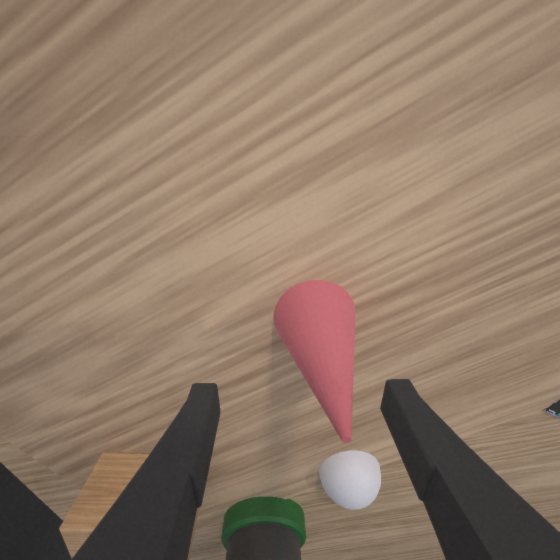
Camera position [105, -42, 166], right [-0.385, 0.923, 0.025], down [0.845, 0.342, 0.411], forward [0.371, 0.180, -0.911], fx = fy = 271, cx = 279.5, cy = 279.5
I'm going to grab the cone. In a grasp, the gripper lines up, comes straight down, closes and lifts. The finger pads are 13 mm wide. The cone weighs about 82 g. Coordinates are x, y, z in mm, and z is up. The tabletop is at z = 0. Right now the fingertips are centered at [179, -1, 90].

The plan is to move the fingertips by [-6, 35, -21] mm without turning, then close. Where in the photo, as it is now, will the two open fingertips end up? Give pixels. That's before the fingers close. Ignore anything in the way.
[303, 373] and [435, 370]

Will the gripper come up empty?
Yes

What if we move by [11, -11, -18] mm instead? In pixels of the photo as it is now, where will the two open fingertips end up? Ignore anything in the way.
[196, 377] and [335, 374]

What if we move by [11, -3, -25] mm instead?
[216, 369] and [347, 367]

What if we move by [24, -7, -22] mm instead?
[198, 392] and [327, 389]

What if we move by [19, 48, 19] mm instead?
[316, 504] and [480, 499]
